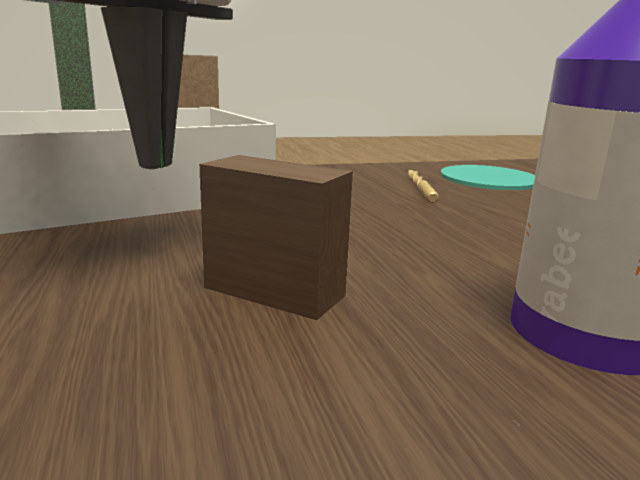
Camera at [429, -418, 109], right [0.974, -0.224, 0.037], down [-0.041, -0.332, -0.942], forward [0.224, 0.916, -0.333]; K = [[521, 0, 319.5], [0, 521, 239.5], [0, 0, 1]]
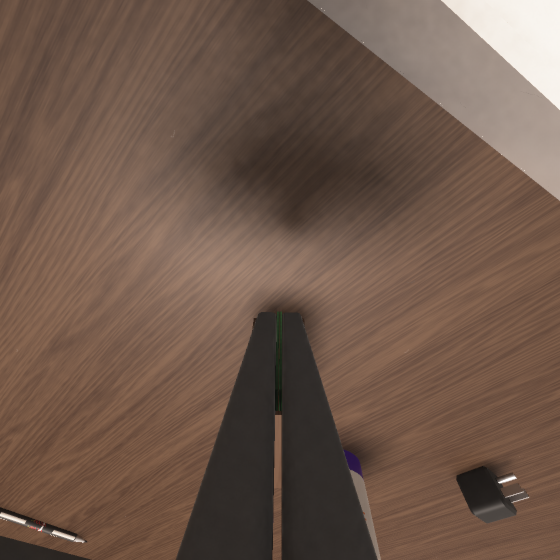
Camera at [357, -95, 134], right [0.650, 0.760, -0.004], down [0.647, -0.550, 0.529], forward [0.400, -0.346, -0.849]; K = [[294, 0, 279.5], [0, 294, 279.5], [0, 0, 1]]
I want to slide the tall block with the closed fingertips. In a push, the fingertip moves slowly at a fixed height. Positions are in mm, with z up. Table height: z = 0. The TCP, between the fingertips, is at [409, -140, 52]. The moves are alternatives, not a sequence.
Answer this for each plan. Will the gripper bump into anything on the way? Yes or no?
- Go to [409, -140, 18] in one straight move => No
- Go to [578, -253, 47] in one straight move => Yes
